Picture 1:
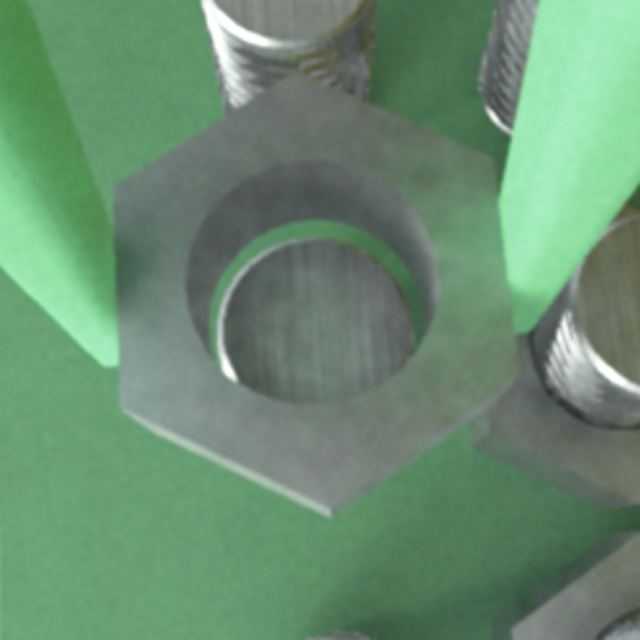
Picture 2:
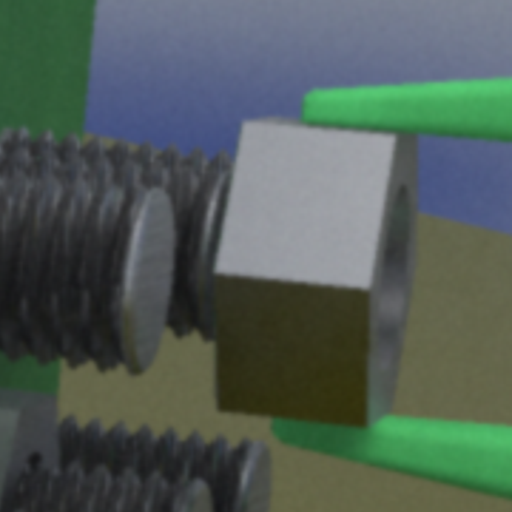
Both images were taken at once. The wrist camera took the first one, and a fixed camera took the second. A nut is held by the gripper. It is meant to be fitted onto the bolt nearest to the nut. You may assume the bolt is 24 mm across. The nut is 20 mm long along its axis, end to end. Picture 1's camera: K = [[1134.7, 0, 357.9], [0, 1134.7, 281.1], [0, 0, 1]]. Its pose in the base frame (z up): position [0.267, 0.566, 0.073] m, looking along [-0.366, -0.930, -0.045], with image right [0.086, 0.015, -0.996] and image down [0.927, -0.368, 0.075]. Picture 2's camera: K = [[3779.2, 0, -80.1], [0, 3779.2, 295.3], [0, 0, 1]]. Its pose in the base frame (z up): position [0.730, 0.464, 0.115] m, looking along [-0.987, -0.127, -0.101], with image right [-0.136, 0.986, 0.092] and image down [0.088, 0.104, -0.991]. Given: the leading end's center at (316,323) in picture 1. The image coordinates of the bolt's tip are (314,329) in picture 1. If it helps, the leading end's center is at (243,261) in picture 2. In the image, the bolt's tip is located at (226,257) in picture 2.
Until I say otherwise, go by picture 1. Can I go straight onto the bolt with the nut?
Yes. It's lined up and straight, so push it straight on.
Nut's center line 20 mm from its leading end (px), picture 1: (312,280)
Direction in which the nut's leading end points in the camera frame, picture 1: [-0.01, 0.25, 0.97]
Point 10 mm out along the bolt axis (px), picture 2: (299,265)
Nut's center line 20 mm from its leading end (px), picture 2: (391,276)
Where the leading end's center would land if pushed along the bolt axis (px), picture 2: (226,259)
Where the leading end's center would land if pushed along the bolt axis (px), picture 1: (317,327)
